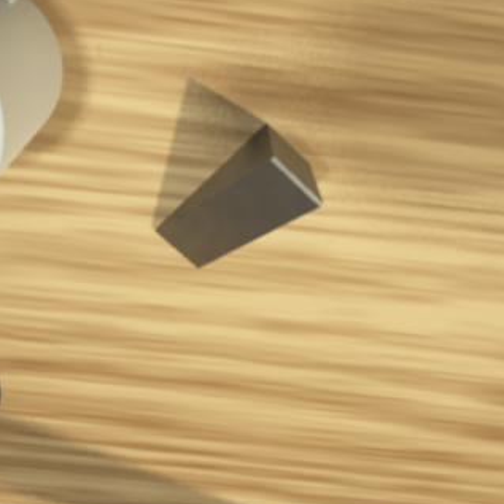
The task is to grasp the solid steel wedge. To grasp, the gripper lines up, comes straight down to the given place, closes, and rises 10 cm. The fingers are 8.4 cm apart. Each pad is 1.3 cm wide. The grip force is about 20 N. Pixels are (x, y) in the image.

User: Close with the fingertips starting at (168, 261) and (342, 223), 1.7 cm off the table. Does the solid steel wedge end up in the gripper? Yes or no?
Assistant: No
